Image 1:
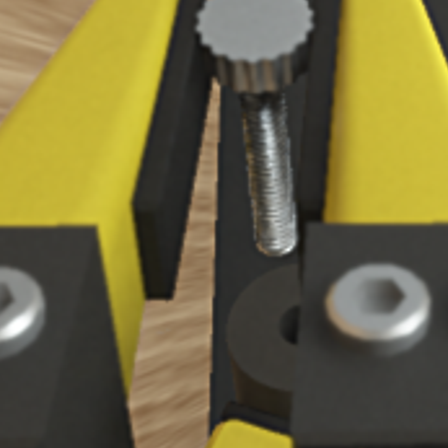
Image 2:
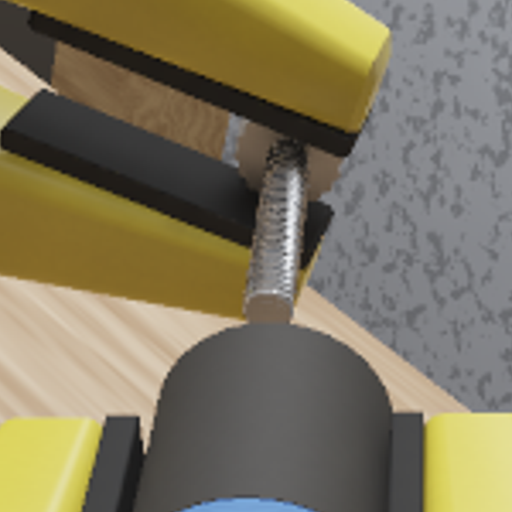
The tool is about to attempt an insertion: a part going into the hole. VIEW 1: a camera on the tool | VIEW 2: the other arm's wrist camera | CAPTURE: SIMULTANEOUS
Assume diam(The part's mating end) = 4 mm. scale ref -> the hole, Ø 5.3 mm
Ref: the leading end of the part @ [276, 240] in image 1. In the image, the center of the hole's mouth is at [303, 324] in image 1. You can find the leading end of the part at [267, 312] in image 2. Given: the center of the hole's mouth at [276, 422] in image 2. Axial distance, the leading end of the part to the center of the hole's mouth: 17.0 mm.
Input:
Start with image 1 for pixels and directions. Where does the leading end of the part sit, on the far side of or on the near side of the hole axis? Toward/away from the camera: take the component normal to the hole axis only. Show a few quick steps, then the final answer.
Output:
Image 1: tip at [276, 240], hole at [303, 324]
Image 2: tip at [267, 312], hole at [276, 422]
Let g be the gap along the axis, d the offset away from image 1's camera, and s the offset to the right in image 1
s ≈ -1.9 mm
In image 1 it looks 8.4 mm out along the axis: 0.55 g + 0.83 d + 0.01 s = 8.4
In image 2 it looks 8.4 mm out along the axis: 0.56 g - 0.26 d + 0.78 s = 8.4
Solving: g = 17.1 mm, d = -1.2 mm
Final answer: near side

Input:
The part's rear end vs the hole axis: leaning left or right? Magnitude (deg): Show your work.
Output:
Tip at [276, 240]
30 mm back along its center line: [255, 26]
If it were straight, that would be at [254, 25]
The difference has a component of 1.0 px right
At about 12.15 px/mm, that's 1.0 / 12.15 = 0.1 mm
Its rear end leans asin(0.1 / 30) = 0° that way
Final answer: 0°
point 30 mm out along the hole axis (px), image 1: [287, 145]
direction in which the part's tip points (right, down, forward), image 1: [-0.07, 0.70, 0.71]
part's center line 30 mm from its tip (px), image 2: [291, 142]
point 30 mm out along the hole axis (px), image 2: [301, 220]
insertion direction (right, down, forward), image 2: [0.08, 0.58, -0.81]
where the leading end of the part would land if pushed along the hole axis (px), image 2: [250, 437]
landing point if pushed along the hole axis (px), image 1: [285, 335]
